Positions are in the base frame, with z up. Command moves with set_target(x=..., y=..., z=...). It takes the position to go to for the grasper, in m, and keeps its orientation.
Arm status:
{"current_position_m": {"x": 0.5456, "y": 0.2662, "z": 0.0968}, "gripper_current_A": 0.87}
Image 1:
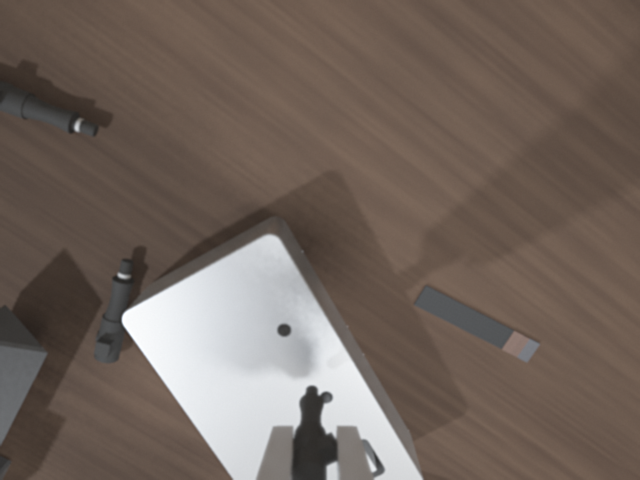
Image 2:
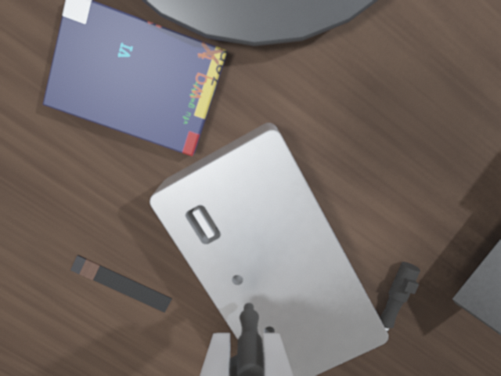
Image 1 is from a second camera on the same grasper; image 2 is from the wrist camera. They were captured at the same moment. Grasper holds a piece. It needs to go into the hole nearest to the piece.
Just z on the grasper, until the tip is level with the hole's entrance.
set_target(x=0.5456, y=0.2662, z=0.0897)
